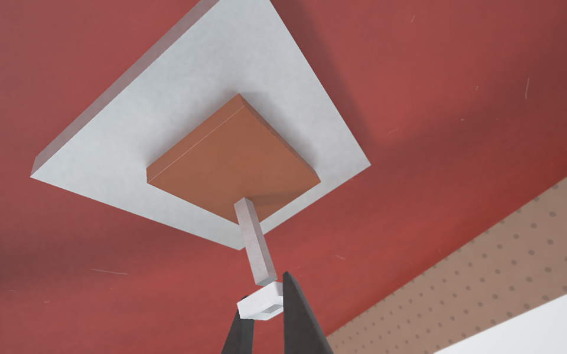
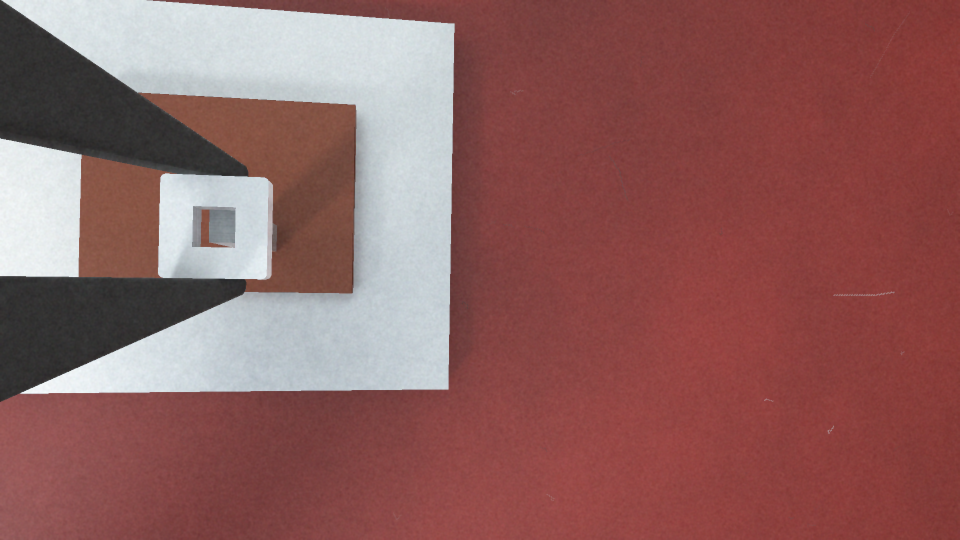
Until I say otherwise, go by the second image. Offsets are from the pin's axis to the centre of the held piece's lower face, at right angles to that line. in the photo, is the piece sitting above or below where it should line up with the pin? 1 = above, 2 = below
2

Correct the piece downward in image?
No

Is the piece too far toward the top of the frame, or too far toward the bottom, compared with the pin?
Too far toward the bottom
